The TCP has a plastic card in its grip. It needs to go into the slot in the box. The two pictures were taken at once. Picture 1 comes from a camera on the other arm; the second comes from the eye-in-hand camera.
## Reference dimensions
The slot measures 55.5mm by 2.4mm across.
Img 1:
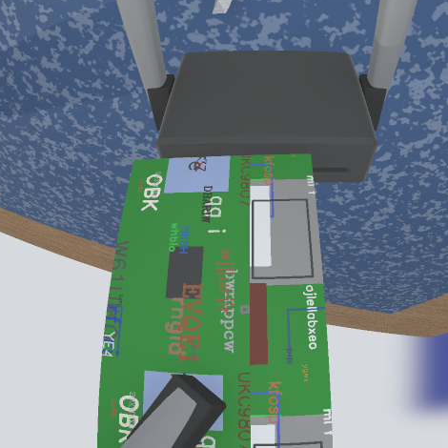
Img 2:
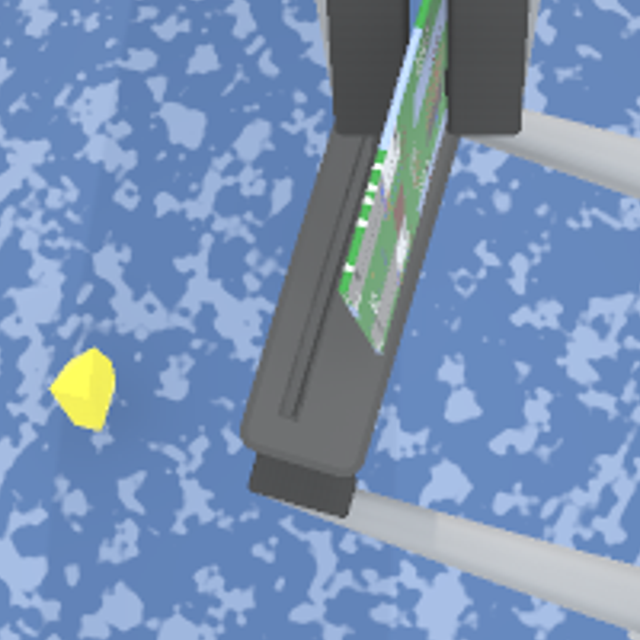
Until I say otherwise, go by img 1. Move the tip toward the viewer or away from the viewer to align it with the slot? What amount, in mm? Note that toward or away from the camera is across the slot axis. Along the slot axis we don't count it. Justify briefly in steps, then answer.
Tip at [219, 156], slot at [265, 171]
Gap along the axis ≈ 3.5 mm
Pushed straight in, it lands at [220, 147]
Its miss has a component of 20.8 px toward the viewer
Scale that way ≈ 2.07 px/mm
Offset = 20.8 / 2.07 = 10.0 mm
=> Away, 10.0 mm

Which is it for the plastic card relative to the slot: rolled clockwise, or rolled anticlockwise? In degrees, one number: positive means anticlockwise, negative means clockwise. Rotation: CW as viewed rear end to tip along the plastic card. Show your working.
Across its tip, its midline runs from [138, 160] to [305, 154]
Matched to the slot, that would run from [138, 159] to [305, 155]
So it's rolled about 1° anticlockwise
=> 1

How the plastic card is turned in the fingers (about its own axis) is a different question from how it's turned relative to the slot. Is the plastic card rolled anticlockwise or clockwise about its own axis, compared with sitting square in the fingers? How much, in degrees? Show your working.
Across its tip, its midline runs from [138, 160] to [305, 154]
Square in the fingers, that would run from [147, 172] to [304, 139]
So it's rolled about 15° clockwise
=> Clockwise, 15 degrees

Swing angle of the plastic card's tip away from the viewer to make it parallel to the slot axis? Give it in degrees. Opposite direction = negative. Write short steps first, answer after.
Tip at [219, 156]
50 mm back along its center line: [210, 329]
If it were straight, that would be at [204, 326]
The difference has a component of 3.3 px away from the viewer
At about 1.01 px/mm, that's 3.3 / 1.01 = 3.3 mm
Its rear end leans asin(3.3 / 50) = 4° that way, so its tip points toward the viewer
=> 4

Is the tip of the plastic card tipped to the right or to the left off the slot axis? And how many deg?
Left, 1 degree
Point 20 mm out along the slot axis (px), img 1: [265, 224]
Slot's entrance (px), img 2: [335, 260]
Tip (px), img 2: [421, 201]
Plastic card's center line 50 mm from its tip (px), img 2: [419, 126]
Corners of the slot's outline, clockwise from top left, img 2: [374, 110], [387, 114], [295, 417], [282, 413]
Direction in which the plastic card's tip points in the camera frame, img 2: [0.01, 0.07, 1.00]
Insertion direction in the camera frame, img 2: [-0.06, 0.07, 1.00]
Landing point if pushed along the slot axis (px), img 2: [419, 205]
